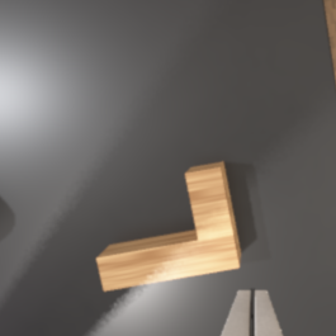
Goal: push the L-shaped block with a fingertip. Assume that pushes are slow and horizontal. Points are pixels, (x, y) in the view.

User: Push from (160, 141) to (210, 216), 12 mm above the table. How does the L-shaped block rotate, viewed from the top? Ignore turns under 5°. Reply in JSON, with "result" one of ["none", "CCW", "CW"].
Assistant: {"result": "CW"}
